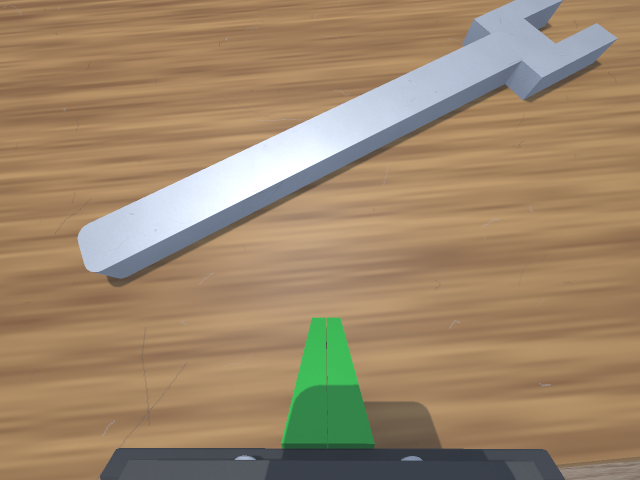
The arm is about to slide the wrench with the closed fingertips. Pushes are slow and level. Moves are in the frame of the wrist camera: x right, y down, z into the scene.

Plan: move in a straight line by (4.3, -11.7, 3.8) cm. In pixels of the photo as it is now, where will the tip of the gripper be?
(403, 88)

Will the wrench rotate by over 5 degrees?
No
